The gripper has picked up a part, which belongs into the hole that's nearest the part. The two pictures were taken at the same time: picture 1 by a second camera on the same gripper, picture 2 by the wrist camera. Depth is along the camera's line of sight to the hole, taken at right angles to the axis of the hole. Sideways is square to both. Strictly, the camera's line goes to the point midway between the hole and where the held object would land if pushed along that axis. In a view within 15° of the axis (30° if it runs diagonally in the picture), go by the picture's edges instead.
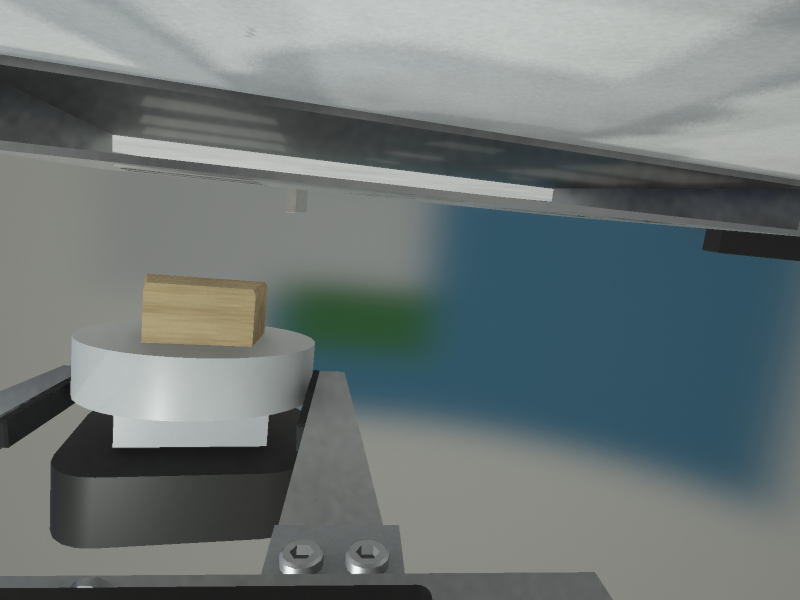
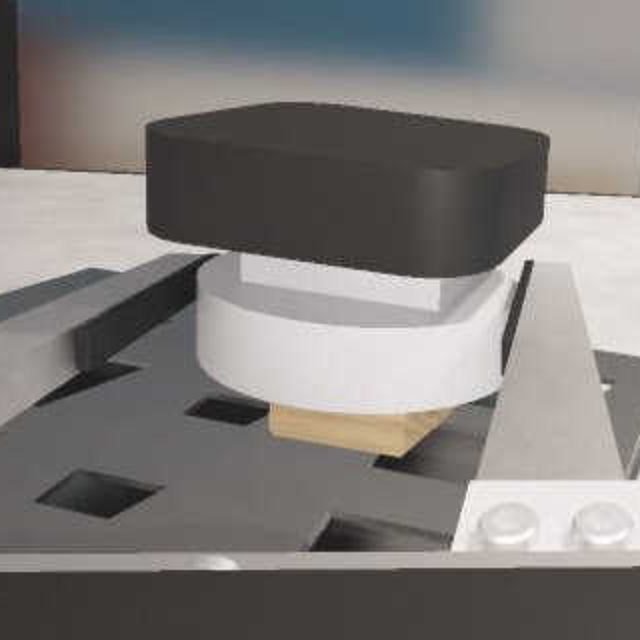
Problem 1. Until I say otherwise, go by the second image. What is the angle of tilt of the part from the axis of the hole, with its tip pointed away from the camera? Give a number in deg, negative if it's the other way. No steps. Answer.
2.4

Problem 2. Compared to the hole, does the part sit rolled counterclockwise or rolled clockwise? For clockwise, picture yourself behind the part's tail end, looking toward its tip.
Counterclockwise

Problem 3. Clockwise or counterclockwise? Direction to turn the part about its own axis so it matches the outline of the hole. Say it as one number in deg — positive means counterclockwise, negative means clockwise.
-3.6

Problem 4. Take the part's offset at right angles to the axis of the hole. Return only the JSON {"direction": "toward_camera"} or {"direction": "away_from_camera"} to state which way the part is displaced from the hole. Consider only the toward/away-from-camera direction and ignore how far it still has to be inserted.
{"direction": "away_from_camera"}
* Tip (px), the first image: (204, 281)
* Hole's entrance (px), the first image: (184, 172)
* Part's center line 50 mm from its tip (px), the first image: (194, 467)
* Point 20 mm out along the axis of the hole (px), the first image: (182, 254)
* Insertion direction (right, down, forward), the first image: [0.10, -0.98, -0.18]
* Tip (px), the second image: (358, 423)
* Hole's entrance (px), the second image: (379, 555)
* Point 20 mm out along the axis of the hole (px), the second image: (383, 459)
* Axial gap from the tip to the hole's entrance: 26.5 mm
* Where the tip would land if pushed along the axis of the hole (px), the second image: (353, 550)
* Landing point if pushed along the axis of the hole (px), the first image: (208, 175)

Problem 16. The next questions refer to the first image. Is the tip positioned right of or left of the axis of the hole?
Right
